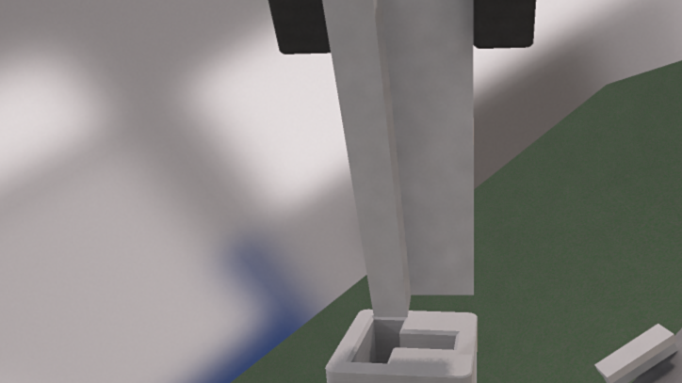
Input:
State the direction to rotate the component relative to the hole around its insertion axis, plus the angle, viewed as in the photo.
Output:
clockwise, 3°
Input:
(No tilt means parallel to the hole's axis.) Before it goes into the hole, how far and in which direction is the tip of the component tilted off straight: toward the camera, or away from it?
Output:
17° away from the camera
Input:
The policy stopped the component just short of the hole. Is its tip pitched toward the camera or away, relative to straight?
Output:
Its tip is pitched away from the camera.
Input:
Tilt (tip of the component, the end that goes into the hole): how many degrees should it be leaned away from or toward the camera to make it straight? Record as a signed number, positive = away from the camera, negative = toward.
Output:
-17°
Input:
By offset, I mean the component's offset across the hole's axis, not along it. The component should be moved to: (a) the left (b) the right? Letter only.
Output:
a
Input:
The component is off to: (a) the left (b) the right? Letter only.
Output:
b
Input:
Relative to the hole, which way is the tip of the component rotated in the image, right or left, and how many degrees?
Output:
Right, 3 degrees
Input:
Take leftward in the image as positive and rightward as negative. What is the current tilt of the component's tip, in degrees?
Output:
-3°
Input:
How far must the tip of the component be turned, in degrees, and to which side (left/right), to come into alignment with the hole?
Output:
3 degrees, left
